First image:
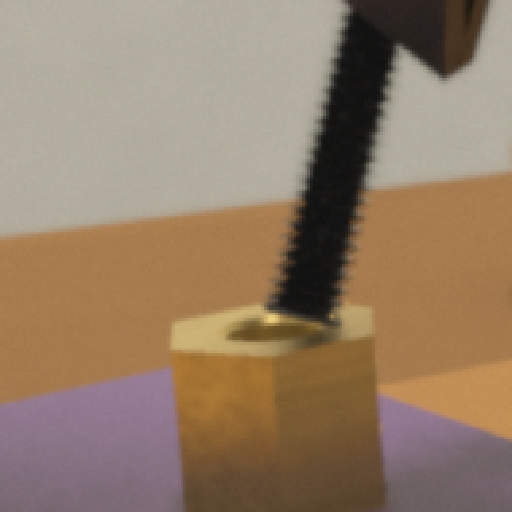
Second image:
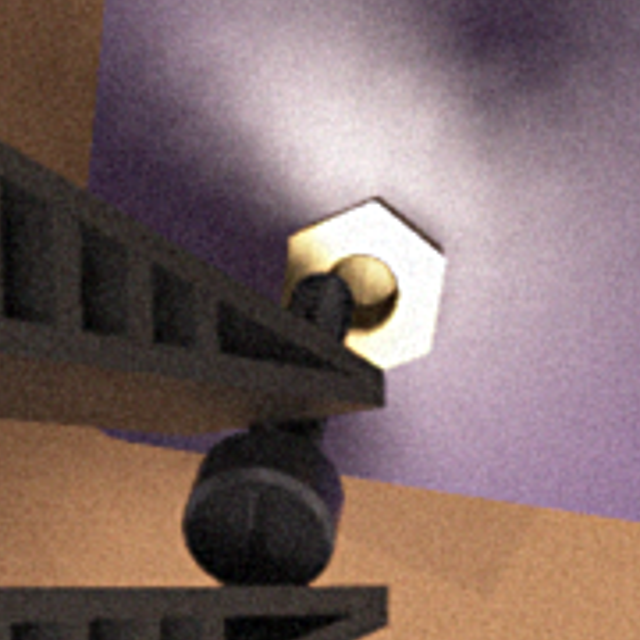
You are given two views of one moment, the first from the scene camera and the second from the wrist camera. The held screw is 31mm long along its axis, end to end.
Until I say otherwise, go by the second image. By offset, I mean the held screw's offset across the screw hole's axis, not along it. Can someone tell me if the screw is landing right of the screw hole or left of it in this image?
It's landing left of it.
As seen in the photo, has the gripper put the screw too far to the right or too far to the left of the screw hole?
It has put it too far to the left.
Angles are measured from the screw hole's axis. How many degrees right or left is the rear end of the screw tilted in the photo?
3° left.
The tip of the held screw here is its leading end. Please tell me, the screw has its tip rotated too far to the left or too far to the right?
Too far to the right.
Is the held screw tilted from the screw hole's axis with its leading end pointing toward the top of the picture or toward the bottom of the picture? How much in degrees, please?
up, 20°
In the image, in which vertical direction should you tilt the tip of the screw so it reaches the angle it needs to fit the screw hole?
Down
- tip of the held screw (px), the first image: (301, 318)
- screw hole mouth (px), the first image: (272, 328)
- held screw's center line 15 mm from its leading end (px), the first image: (363, 67)
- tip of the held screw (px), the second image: (323, 299)
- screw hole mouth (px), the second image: (359, 295)
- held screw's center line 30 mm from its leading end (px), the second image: (259, 527)
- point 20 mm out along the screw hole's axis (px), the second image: (346, 331)
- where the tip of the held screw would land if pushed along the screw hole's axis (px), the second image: (324, 297)
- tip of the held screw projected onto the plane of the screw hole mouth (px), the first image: (302, 333)
